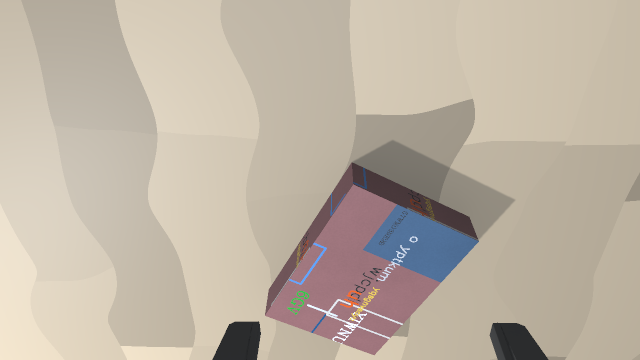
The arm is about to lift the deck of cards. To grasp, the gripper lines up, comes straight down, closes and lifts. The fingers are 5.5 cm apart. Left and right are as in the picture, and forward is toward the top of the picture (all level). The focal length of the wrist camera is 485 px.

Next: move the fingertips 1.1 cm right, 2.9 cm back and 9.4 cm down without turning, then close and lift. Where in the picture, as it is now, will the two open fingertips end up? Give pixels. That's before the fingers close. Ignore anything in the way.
(316, 200) and (443, 200)

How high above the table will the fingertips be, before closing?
0.5 cm

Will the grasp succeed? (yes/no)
no

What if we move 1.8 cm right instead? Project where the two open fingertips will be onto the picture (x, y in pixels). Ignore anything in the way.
(333, 328) and (564, 329)

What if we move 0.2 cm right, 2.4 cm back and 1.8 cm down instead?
(280, 334) and (465, 335)
